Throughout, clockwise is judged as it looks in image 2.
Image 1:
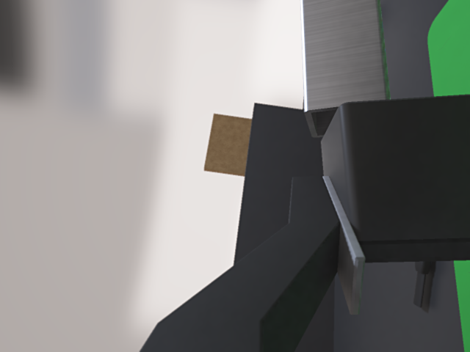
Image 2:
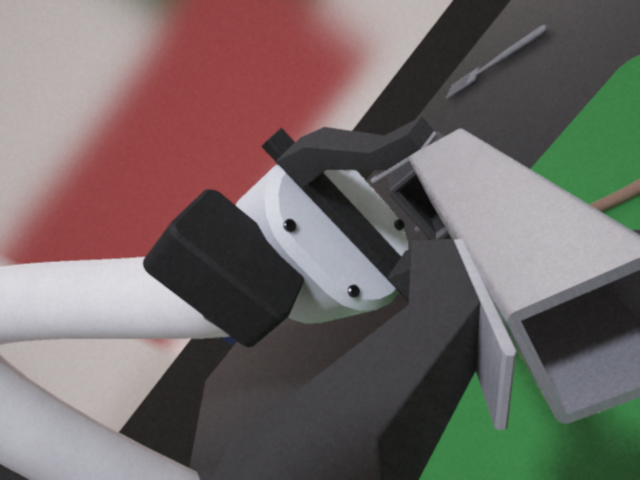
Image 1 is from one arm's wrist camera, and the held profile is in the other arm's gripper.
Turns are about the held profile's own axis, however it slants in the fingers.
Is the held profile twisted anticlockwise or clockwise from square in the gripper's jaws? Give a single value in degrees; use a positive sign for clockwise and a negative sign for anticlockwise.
-25.5

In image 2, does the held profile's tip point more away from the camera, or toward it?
away
